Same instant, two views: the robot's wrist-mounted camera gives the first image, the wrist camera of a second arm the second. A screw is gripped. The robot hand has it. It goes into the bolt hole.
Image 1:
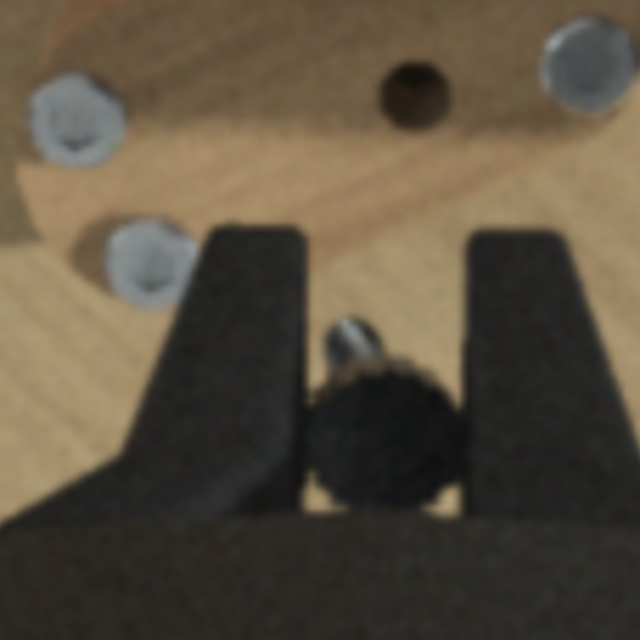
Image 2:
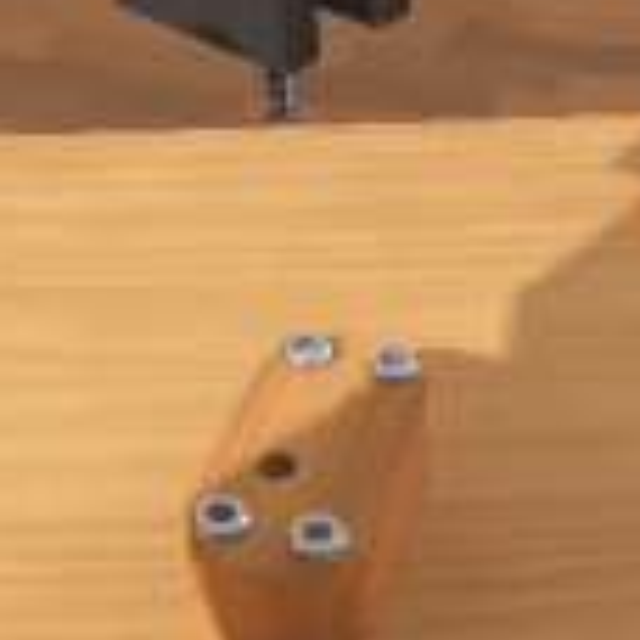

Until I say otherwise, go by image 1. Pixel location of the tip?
(351, 345)
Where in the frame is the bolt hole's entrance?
(415, 96)
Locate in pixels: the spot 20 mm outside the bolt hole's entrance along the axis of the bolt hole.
(416, 203)
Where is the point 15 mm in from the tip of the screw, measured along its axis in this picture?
(383, 437)
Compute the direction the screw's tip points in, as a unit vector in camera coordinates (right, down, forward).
[-0.12, -0.26, 0.96]
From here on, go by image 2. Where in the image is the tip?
(283, 117)
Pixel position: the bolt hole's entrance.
(276, 465)
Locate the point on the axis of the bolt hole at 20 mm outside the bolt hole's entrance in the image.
(269, 311)
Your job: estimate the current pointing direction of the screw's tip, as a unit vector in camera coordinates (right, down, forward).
[0.02, 0.83, 0.56]
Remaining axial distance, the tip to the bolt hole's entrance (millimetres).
40 mm
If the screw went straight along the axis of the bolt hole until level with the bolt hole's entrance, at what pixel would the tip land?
(295, 449)
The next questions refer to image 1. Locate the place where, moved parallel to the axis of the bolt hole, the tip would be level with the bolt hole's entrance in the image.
(361, 102)
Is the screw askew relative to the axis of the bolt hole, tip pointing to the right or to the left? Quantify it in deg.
left, 6 degrees
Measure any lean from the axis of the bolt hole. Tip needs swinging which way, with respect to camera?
Toward the camera.
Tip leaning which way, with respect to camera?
Away from the camera.
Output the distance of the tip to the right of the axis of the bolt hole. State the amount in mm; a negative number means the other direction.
-3
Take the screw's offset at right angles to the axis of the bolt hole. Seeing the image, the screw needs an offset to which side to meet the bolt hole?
The right
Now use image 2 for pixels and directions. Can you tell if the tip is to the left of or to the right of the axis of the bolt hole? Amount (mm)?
right, 2 mm
